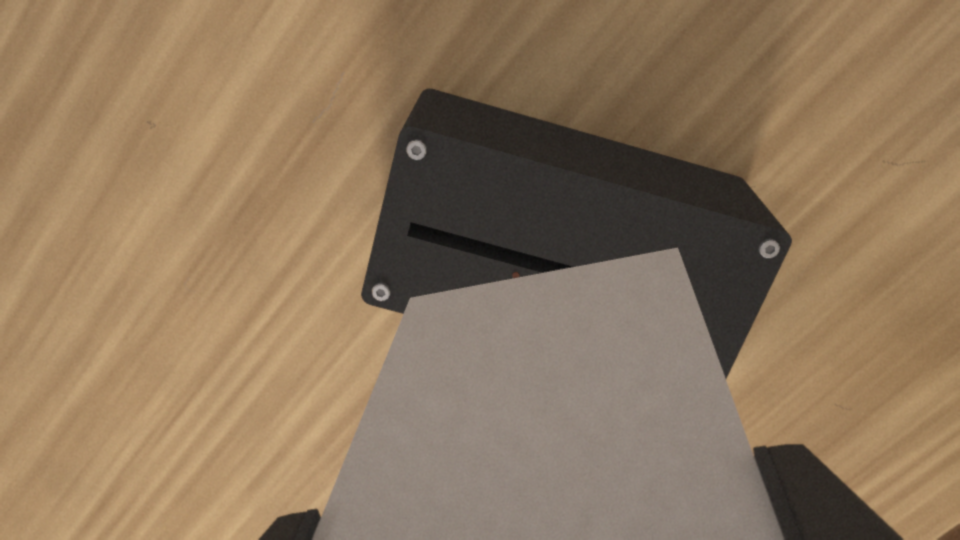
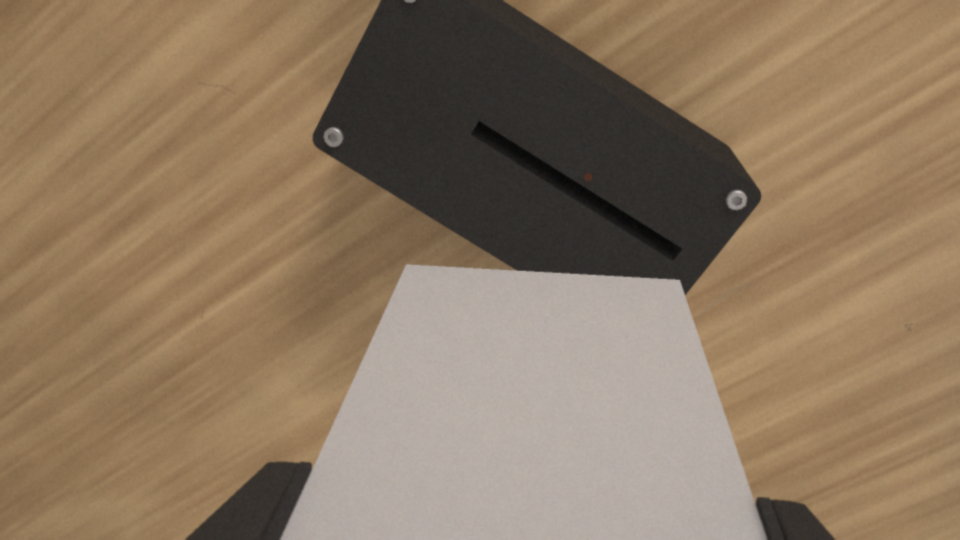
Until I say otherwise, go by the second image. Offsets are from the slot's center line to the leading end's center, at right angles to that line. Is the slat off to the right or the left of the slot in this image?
The left

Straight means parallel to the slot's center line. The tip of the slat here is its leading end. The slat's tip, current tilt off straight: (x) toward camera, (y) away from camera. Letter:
x

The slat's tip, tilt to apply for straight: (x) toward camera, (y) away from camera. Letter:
y

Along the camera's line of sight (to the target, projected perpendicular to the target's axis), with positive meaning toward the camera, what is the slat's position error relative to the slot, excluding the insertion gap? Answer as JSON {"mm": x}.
{"mm": -10.5}

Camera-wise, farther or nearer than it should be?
Farther

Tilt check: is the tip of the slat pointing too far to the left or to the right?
left

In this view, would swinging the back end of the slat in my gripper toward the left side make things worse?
No

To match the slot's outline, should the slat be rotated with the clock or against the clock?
with

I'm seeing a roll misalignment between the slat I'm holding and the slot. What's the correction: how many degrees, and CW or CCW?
29° CW
